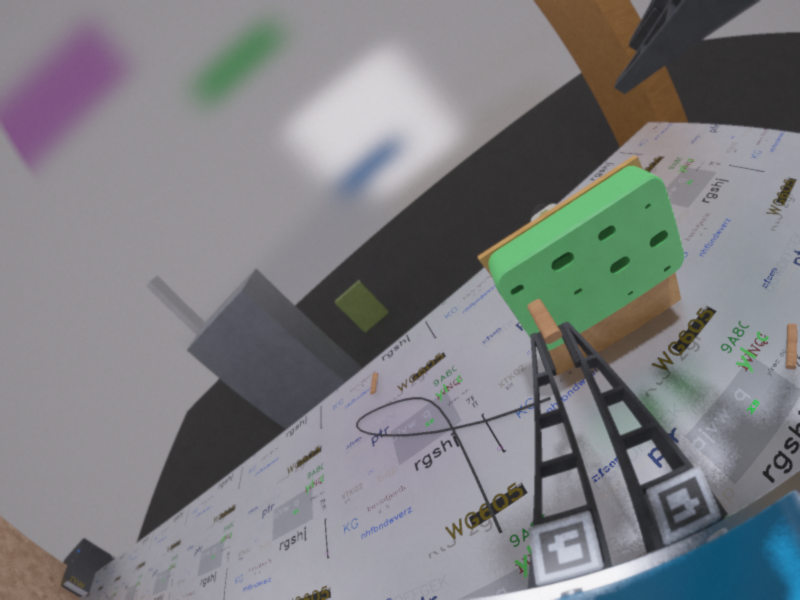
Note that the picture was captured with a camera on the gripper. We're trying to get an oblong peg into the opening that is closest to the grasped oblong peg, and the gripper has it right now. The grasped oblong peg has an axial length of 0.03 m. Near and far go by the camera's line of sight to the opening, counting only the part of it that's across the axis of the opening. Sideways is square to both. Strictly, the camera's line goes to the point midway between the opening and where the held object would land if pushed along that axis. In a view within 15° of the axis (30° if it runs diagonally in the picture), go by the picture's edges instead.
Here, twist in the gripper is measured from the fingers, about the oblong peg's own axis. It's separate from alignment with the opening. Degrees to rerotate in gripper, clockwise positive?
+11°
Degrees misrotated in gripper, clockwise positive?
-11°
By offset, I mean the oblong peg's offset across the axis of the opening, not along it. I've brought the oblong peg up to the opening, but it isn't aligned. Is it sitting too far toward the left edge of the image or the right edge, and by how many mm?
The right edge, 5 mm
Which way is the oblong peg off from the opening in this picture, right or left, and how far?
Right, 5 mm
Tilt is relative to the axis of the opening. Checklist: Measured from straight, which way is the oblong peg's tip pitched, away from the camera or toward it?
The tip is pitched 8° away from the camera.
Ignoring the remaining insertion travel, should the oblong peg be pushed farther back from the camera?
Yes.
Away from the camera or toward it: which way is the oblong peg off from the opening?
toward
